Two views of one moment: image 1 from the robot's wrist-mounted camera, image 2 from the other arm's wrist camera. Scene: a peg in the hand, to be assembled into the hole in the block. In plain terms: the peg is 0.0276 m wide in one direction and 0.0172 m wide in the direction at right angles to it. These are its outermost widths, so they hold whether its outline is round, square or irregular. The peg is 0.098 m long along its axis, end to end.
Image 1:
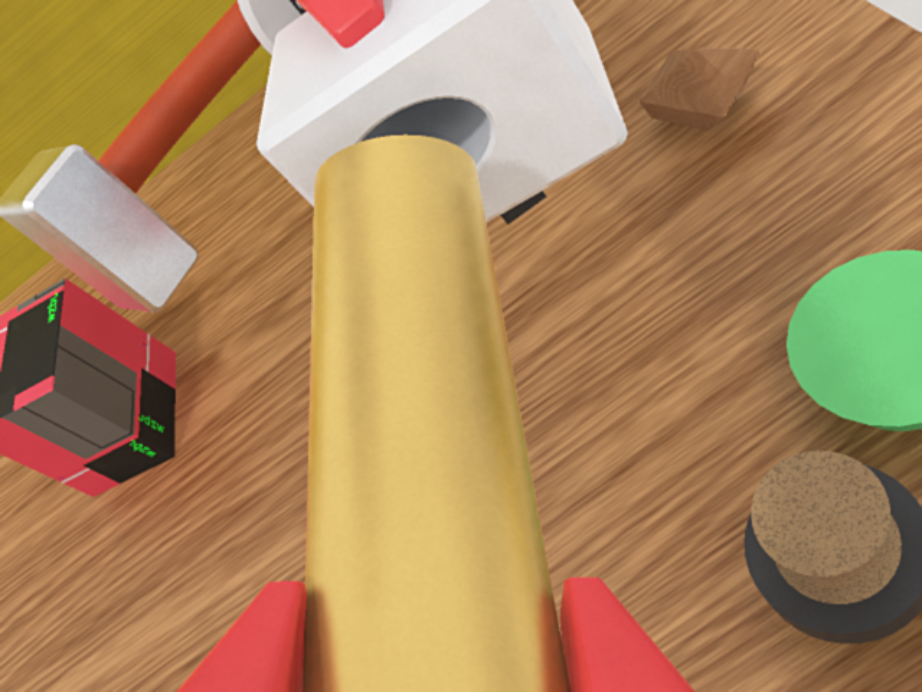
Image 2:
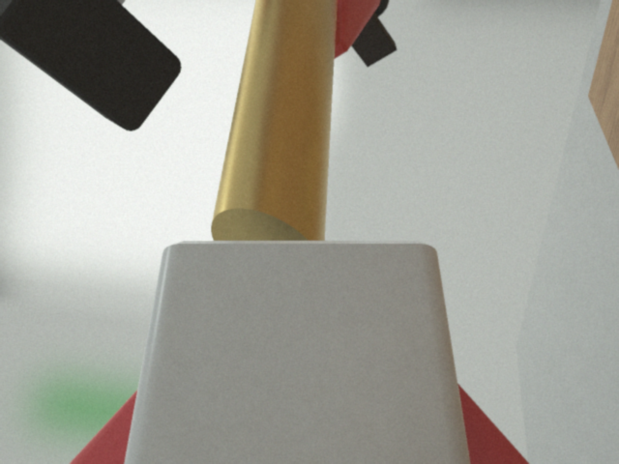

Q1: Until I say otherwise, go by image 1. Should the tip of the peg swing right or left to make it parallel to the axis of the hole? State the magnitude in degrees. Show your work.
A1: Tip at (396, 178)
50 mm back along its center line: (413, 406)
If it were straight, that would be at (401, 394)
The difference has a component of 12.0 px right
At about 7.63 px/mm, that's 12.0 / 7.63 = 1.6 mm
Its back end leans asin(1.6 / 50) = 2° that way, so its tip points left
=> 2° right
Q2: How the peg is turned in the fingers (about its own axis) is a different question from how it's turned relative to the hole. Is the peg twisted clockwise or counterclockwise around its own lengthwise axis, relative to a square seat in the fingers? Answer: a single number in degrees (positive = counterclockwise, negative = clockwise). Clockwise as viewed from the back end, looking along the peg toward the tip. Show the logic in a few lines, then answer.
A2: Across its tip, its midline runs from (316, 186) to (475, 170)
Square in the fingers, that would run from (315, 183) to (475, 174)
So it's rolled about 3° counterclockwise
=> +3
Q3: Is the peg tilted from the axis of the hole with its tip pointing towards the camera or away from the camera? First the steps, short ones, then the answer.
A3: Tip at (396, 178)
50 mm back along its center line: (413, 406)
If it were straight, that would be at (401, 394)
The difference has a component of 12.3 px away from the camera
At about 5.17 px/mm, that's 12.3 / 5.17 = 2.4 mm
Its back end leans asin(2.4 / 50) = 3° that way, so its tip points towards the camera
=> Towards
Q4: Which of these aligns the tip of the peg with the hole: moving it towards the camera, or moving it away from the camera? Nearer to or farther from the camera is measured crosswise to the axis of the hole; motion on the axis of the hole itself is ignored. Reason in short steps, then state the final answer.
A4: Image 1: tip at (396, 178), hole at (418, 157)
Image 2: tip at (269, 253), hole at (296, 312)
Let g be the gap along the axis, d the offset away from image 1's camera, and s the offset to the right in image 1
s ≈ -4.1 mm
In image 1 it looks 3.3 mm out along the axis: 0.54 g + 0.84 d + 0.02 s = 3.3
In image 2 it looks 10.9 mm out along the axis: 0.86 g + 0.29 d - 0.41 s = 10.9
Solving: g = 12.0 mm, d = -3.7 mm
=> Away
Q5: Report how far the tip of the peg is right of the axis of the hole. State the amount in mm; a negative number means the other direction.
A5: -4.1
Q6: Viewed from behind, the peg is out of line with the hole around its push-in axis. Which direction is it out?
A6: Clockwise
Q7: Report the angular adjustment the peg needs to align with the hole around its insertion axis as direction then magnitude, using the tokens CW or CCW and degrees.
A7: CCW 30
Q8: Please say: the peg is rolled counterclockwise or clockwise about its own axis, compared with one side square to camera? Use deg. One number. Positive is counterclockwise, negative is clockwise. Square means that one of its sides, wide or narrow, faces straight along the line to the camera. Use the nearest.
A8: +2
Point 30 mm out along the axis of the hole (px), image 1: (424, 261)
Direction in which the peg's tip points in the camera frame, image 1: [-0.10, -0.73, 0.68]
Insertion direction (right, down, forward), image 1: [-0.06, -0.69, 0.72]
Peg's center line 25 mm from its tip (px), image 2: (280, 156)
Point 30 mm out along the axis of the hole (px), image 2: (298, 185)
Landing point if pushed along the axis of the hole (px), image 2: (266, 308)
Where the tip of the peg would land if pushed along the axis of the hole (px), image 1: (395, 141)
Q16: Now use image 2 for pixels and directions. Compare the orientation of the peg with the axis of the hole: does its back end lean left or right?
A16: Right
